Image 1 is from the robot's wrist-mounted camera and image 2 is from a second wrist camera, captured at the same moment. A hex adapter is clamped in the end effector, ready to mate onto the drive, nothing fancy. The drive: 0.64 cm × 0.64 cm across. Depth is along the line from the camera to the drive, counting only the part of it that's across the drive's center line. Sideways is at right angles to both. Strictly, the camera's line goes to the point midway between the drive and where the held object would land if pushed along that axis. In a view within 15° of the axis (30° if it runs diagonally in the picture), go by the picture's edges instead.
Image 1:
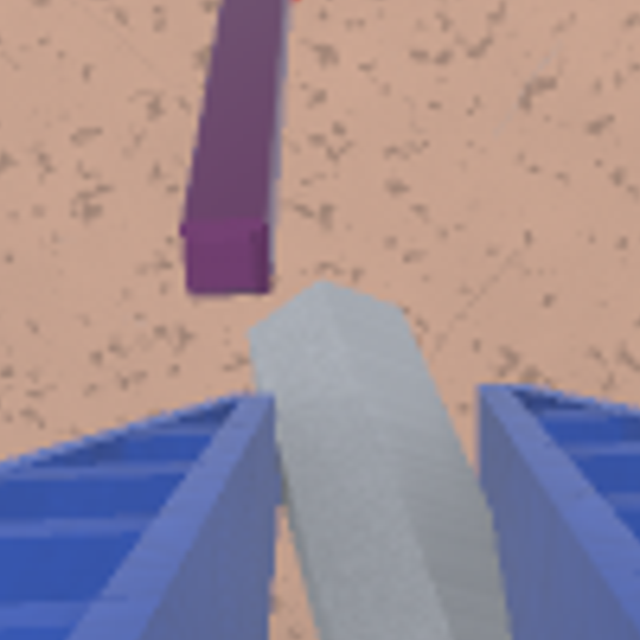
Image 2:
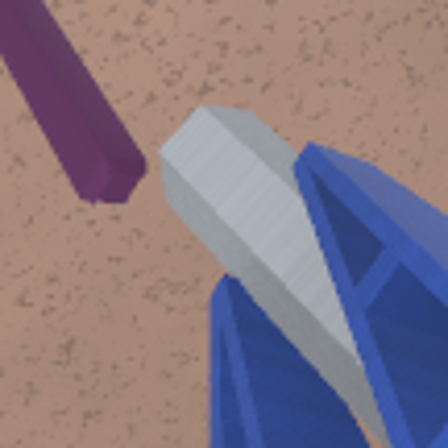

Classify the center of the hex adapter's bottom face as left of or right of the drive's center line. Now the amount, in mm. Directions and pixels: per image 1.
right, 7.9 mm

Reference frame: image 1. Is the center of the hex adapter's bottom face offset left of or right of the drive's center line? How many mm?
right, 7.9 mm

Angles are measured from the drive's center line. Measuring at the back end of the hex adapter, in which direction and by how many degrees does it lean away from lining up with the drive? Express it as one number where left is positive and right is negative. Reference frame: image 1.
-10°

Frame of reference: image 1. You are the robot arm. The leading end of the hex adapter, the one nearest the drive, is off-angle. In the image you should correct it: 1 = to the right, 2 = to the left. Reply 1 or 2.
1

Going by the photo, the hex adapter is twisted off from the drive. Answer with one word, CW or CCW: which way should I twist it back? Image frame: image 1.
CCW

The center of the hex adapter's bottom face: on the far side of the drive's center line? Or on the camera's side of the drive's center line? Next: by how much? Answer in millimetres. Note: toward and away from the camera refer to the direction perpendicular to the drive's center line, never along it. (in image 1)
far side, 6.4 mm
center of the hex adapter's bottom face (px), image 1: x=327, y=355
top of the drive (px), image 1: x=225, y=265
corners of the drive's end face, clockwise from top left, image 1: x=186, y=234, x=259, y=232, x=264, y=295, x=193, y=298
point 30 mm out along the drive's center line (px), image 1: x=197, y=504
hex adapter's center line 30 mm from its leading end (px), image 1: x=412, y=597
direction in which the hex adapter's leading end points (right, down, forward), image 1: [-0.26, -0.53, 0.81]
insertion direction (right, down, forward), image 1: [-0.09, -0.55, 0.83]
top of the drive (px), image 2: x=119, y=189
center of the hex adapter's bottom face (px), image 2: x=205, y=153
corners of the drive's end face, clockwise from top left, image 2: x=110, y=168, x=148, y=173, x=127, y=209, x=89, y=205
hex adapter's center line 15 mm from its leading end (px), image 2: x=300, y=247
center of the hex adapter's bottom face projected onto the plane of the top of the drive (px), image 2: x=200, y=145
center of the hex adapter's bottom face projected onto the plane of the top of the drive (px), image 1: x=327, y=347

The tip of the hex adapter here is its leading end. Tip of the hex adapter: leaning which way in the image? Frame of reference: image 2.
Left

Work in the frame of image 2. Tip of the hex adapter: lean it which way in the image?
Right
